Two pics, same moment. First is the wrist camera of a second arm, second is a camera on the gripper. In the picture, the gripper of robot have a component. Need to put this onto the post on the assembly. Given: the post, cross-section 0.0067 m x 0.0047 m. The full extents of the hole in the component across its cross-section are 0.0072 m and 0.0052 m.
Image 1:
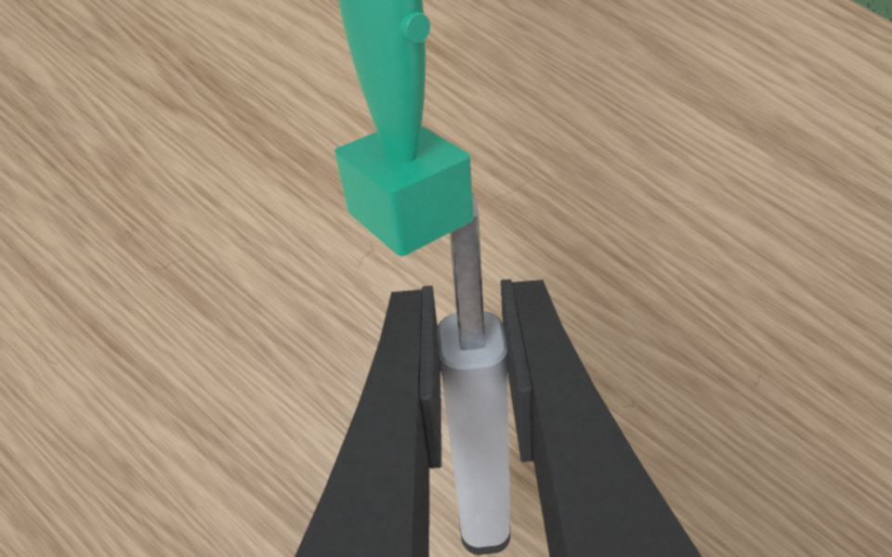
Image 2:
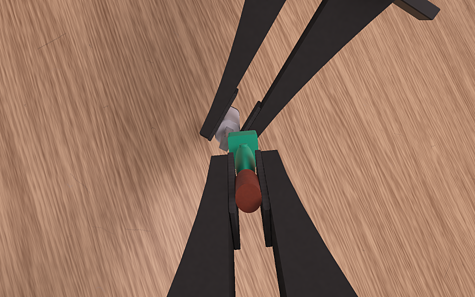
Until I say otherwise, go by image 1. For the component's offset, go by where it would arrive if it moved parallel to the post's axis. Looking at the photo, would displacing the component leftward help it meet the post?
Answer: No
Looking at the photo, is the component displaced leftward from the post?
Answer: Yes
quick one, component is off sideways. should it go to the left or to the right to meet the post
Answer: to the right
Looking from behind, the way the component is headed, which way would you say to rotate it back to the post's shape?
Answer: Clockwise.
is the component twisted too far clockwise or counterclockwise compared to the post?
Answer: counterclockwise
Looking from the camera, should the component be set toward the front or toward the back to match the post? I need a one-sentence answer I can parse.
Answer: It should be set toward the back.
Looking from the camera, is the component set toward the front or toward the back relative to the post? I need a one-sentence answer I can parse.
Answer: It is set toward the front.
